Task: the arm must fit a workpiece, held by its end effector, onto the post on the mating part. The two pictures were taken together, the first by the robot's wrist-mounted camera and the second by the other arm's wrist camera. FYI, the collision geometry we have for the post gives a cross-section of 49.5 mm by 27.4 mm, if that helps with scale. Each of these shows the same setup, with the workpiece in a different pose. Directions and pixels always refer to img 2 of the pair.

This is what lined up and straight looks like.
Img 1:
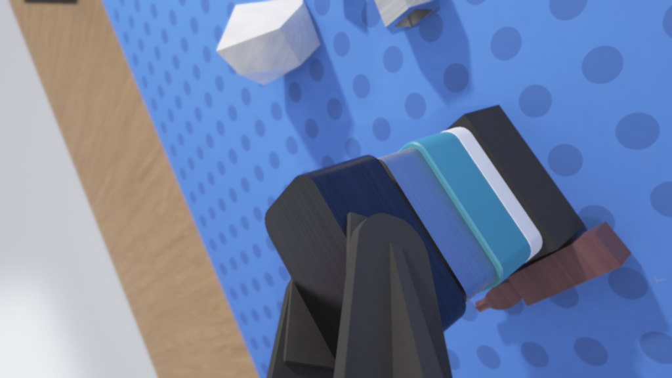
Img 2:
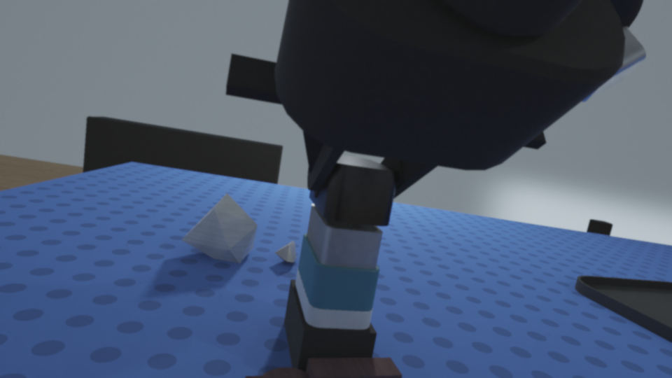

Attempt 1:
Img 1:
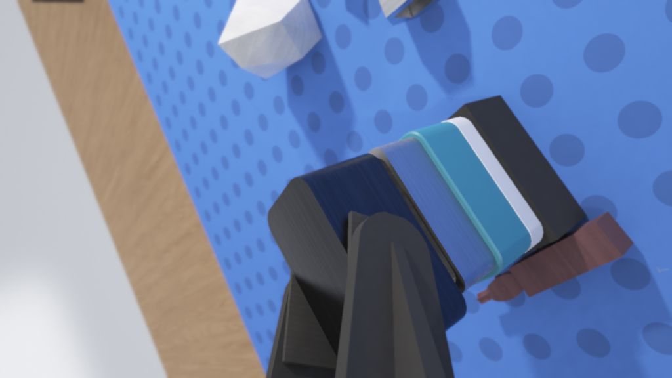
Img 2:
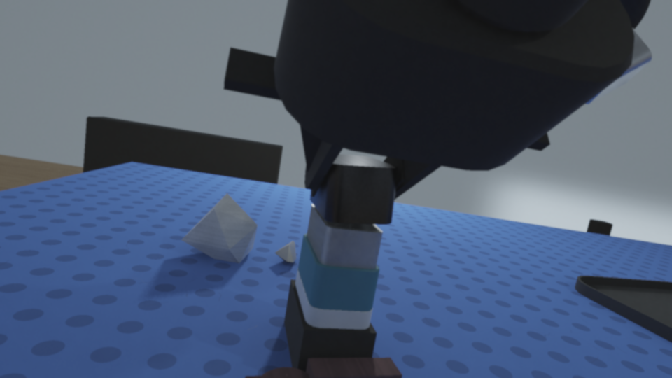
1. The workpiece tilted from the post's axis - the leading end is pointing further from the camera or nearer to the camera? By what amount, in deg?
1 deg further

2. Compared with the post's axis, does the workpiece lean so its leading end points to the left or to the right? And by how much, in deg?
4 deg right

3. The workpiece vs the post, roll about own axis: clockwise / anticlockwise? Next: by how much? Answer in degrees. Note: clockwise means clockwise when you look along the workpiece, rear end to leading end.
0 deg
